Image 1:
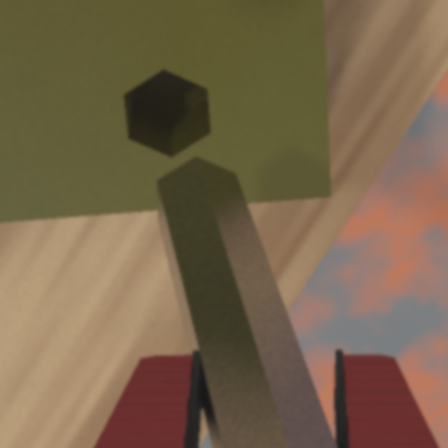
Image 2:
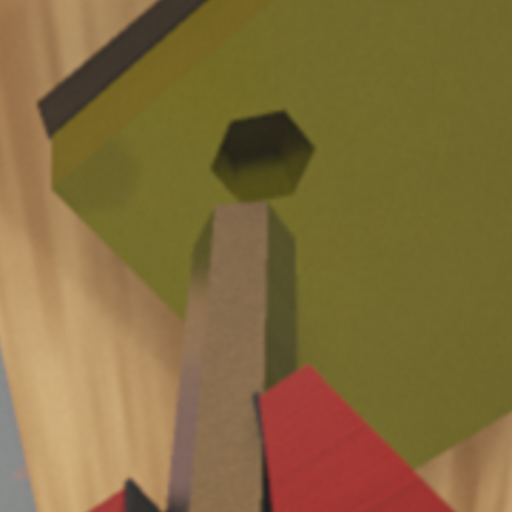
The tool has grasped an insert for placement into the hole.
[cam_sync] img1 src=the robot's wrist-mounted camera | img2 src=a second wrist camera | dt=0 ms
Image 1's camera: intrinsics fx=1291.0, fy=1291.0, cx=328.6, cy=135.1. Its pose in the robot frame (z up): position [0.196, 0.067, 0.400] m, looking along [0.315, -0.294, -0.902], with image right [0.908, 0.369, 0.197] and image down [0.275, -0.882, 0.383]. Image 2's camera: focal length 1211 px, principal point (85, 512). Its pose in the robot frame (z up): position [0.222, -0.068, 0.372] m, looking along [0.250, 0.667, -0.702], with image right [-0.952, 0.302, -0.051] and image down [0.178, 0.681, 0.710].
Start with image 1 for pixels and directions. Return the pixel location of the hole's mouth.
(167, 114)

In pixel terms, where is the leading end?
(196, 196)

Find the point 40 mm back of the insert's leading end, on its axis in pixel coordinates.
(255, 391)

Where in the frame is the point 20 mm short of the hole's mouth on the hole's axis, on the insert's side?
(165, 174)

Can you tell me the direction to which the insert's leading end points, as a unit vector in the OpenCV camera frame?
[-0.23, -0.44, 0.87]

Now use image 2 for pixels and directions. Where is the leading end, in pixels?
(244, 242)

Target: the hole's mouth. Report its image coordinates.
(262, 158)

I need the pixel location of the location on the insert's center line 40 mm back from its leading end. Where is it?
(232, 482)

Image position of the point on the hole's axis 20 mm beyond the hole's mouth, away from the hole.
(285, 238)

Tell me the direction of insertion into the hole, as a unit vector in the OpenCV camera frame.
[-0.02, -0.67, 0.75]

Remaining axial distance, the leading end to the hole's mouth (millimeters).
20.5 mm

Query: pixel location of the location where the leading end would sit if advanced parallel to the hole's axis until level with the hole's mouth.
(225, 160)

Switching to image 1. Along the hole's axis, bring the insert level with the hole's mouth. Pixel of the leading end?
(195, 132)

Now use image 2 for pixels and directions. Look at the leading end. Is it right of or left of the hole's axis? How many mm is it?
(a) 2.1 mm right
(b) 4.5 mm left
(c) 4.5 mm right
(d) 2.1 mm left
b

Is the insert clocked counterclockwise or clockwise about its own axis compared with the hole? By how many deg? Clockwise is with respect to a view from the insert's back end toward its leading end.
clockwise, 3°

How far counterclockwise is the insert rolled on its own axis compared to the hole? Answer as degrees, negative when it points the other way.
-3

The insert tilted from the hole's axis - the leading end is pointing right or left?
right

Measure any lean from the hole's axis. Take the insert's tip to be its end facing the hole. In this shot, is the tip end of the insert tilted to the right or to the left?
It's tilted to the right.
